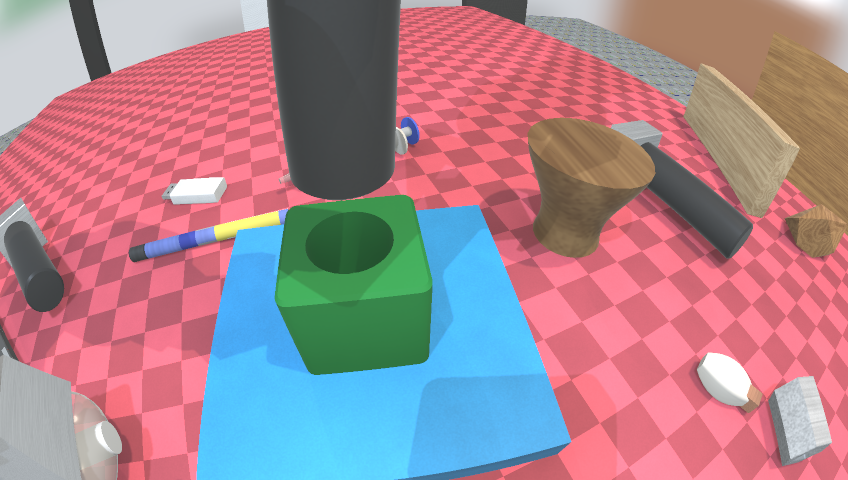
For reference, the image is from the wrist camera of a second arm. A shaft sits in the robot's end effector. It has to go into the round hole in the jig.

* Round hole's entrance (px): [349, 240]
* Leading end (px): [342, 170]
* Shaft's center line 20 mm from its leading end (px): [337, 98]
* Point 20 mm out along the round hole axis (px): [340, 186]
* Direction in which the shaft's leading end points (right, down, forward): [-0.07, 0.70, 0.71]
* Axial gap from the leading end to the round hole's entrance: 26 mm
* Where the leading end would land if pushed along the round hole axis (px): [352, 243]
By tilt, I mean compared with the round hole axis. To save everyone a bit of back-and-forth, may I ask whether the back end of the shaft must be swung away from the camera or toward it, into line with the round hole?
Away
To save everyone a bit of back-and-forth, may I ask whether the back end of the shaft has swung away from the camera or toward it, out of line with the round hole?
Toward
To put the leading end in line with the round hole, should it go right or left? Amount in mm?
1 mm left
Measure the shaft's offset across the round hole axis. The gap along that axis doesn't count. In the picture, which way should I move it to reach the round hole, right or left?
left
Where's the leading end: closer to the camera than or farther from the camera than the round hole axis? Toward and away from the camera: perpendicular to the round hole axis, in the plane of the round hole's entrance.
Closer
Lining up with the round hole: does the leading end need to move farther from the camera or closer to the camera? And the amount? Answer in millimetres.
2 mm farther
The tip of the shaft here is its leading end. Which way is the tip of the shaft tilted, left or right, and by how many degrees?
Left, 2.6 degrees
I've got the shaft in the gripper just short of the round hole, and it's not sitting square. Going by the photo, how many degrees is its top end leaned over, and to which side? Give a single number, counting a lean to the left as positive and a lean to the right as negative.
-2.6°
